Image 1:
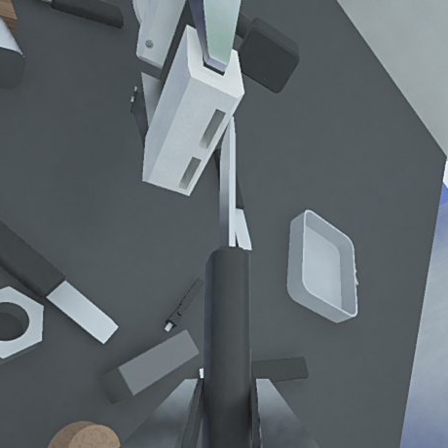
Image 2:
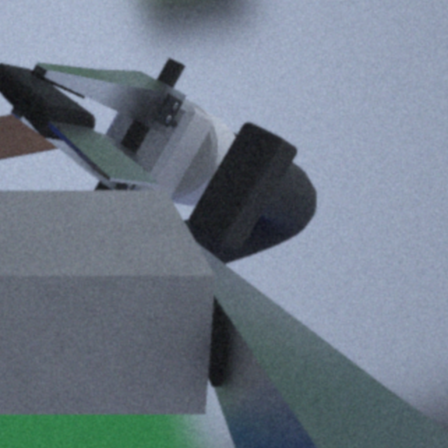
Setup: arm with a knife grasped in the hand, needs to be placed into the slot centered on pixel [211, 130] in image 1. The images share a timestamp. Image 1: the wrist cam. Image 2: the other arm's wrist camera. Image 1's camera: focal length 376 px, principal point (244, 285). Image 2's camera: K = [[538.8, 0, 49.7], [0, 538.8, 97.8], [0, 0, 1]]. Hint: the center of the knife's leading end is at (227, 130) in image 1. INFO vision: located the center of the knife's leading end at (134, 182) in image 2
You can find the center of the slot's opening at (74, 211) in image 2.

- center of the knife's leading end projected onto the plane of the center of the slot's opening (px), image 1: (222, 90)
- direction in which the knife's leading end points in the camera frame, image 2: [0.35, 0.28, -0.90]
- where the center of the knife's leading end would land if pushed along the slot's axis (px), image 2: (153, 225)
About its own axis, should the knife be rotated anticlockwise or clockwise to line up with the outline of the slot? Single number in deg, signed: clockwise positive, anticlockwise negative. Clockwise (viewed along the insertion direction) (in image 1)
15.5
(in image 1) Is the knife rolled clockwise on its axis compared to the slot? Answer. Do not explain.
no
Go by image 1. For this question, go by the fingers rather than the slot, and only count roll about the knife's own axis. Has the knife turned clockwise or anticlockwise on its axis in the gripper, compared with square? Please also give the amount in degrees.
14.2° clockwise
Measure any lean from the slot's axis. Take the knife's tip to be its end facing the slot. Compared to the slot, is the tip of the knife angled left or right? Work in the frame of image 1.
Right.
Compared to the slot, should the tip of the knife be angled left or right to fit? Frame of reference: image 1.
Left.
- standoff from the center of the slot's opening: 28 mm
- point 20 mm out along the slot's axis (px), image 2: (70, 181)
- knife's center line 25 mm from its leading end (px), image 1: (226, 191)
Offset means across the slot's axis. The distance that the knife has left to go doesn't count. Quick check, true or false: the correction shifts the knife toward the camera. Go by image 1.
False
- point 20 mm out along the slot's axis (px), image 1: (213, 158)
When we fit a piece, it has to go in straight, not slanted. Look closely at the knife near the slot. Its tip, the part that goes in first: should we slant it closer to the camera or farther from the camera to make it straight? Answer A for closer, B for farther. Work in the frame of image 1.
B
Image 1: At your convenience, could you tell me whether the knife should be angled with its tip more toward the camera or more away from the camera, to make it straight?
Away
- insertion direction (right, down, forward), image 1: [-0.10, -0.83, 0.56]
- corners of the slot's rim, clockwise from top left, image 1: (216, 108), (226, 112), (206, 150), (197, 146)
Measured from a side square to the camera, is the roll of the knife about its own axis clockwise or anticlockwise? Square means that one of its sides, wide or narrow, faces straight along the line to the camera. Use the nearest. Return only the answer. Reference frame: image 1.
clockwise
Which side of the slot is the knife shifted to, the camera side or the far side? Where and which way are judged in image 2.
The far side, 8 mm.
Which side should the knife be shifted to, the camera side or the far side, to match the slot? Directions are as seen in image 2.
The camera side, 8 mm.
